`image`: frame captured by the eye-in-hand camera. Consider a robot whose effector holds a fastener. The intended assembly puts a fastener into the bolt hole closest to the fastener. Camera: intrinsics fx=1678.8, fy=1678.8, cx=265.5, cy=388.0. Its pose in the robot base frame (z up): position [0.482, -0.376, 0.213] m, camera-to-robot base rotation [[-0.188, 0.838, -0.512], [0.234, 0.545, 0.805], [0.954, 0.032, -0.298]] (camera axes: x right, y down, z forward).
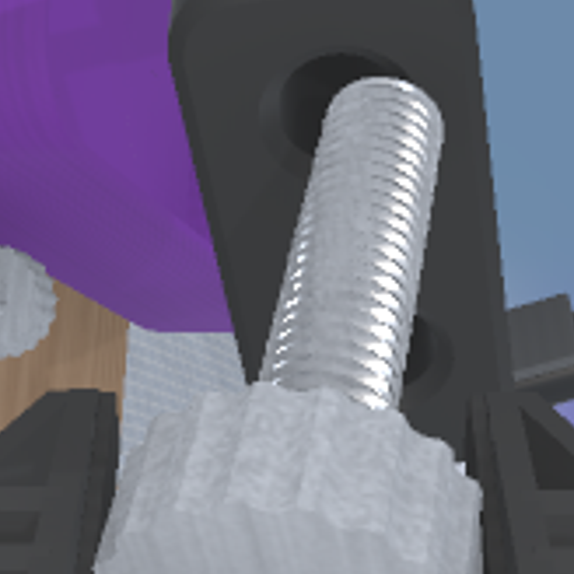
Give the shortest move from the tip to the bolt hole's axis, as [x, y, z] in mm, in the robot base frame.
[0.8, -0.8, -4.2]
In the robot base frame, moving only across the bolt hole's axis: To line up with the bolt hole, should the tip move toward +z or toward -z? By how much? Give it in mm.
4.2 mm -z
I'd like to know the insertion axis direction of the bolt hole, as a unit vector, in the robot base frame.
[-0.94, 0.26, -0.23]
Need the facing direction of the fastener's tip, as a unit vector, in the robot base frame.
[-0.98, 0.20, -0.06]
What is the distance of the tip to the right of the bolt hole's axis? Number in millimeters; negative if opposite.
4.4
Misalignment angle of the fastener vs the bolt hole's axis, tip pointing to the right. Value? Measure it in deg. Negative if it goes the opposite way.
10
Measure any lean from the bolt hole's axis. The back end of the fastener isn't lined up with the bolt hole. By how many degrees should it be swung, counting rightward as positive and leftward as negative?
+10°
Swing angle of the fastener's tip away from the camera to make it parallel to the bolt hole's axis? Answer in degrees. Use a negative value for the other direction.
5
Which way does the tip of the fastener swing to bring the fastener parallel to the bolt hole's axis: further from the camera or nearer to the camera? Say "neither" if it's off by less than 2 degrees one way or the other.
Further
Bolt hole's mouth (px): (339, 118)
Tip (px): (384, 123)
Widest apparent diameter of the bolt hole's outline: 125 px
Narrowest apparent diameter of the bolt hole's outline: 108 px
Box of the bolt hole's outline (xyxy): [277, 63, 402, 171]
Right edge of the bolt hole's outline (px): (402, 114)
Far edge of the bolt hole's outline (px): (343, 171)
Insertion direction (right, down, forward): [0.02, -0.65, 0.76]
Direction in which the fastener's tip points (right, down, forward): [0.17, -0.71, 0.68]
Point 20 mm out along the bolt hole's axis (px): (343, 235)
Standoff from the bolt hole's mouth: 1.2 mm
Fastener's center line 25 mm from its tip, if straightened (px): (395, 275)
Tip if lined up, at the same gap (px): (340, 124)
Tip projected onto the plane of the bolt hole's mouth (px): (384, 117)
